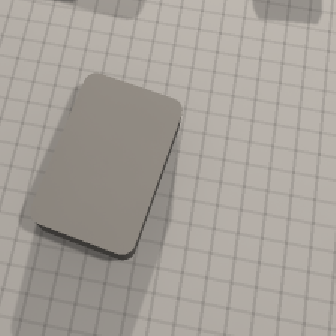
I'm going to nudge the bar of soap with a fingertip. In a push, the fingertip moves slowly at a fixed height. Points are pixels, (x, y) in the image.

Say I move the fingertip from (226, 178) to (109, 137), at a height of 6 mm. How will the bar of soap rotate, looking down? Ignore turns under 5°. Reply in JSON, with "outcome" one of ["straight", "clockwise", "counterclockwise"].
{"outcome": "counterclockwise"}

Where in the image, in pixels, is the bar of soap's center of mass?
(109, 164)

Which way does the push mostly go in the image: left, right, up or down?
left
